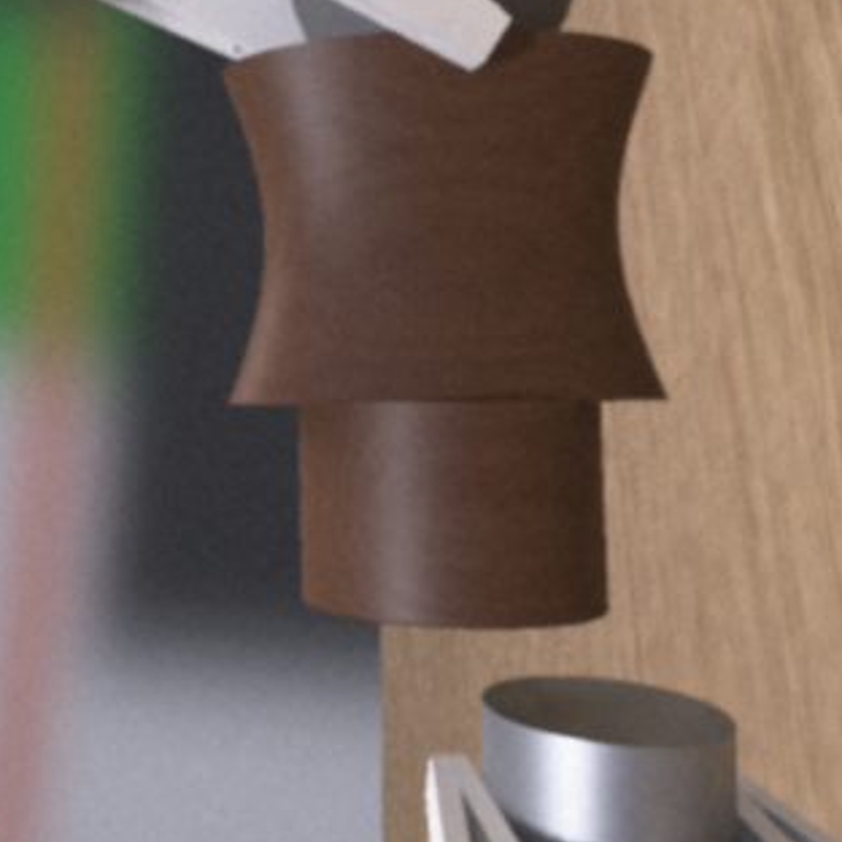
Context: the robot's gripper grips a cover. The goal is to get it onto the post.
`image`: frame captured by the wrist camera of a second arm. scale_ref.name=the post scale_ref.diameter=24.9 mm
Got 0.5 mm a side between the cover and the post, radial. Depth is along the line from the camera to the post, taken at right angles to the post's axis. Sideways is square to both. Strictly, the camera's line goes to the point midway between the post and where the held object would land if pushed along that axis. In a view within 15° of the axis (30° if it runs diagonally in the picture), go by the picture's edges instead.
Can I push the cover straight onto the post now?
Not yet. Swing the cover's back end 3° toward the viewer, pivoting on its leading end. Shift the cover 16.0 mm to the right and 5.0 mm toward the viewer. Then slide it straight on.
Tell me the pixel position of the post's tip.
(604, 708)
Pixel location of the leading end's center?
(450, 603)
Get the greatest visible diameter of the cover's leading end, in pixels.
306
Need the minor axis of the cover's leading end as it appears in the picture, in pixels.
46
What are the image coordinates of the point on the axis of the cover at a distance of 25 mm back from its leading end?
(444, 388)
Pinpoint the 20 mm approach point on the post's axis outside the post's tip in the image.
(602, 521)
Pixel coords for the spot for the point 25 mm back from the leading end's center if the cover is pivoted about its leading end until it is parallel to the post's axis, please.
(449, 388)
